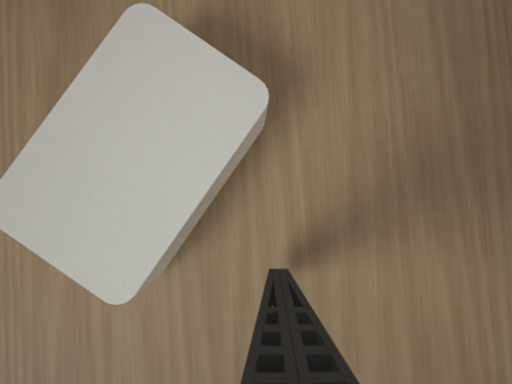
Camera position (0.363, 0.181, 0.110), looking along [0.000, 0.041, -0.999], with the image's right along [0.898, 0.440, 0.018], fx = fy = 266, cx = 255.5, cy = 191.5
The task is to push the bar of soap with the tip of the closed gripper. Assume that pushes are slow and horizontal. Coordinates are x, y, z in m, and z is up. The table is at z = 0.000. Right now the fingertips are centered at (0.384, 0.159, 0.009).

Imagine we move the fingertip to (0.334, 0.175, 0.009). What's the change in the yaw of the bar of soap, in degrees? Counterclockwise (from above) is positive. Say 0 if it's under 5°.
0

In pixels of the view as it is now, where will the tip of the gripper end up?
(176, 182)
